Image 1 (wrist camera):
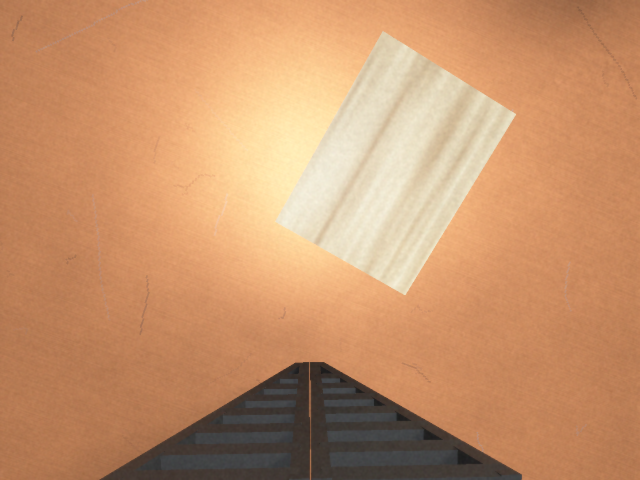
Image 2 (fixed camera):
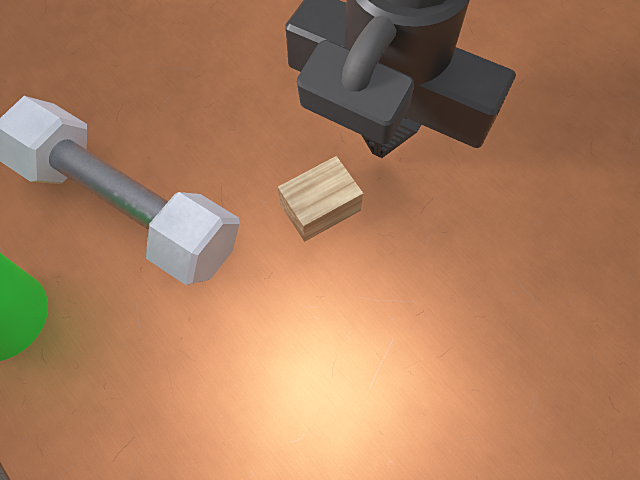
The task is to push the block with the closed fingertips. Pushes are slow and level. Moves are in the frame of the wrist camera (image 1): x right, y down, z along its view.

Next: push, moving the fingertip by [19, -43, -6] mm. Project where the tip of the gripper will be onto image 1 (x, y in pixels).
[381, 226]

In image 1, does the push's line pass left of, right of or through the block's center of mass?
Right of it

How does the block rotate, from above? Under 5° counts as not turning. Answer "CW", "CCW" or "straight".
CCW
